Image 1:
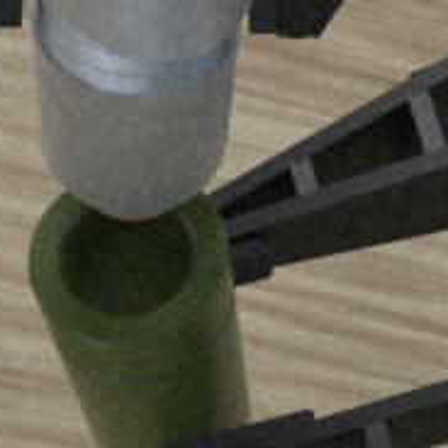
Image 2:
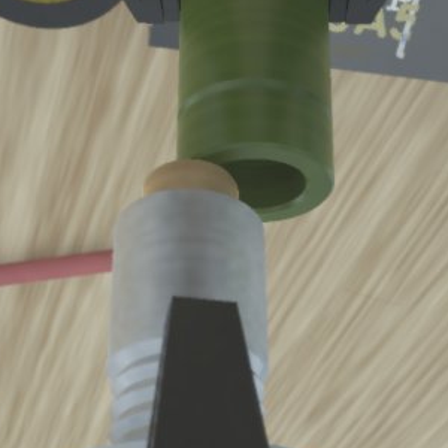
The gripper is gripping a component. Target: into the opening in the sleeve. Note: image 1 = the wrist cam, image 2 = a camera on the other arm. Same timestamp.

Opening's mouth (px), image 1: (126, 253)
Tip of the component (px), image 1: (132, 171)
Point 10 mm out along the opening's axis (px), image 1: (112, 197)
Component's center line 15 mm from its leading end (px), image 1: (134, 74)
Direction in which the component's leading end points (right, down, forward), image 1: [-0.01, 0.29, 0.96]
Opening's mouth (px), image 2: (255, 187)
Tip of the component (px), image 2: (190, 187)
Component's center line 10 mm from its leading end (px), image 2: (189, 260)
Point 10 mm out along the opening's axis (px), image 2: (255, 264)
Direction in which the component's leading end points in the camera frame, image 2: [-0.03, -0.89, 0.46]
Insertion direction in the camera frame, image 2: [-0.01, -0.94, 0.34]
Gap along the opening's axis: 1.3 mm
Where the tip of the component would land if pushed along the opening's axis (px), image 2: (190, 177)
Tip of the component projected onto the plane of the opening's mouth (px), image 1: (134, 179)
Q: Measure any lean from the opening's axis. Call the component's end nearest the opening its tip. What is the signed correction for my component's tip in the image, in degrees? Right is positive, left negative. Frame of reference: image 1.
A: 8°
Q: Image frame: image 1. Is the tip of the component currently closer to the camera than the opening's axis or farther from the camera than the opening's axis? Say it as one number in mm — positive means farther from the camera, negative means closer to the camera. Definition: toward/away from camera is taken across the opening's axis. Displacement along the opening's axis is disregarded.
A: 7.5
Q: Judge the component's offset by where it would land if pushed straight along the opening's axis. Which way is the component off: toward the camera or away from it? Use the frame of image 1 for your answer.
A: Away from the camera, 7.5 mm.
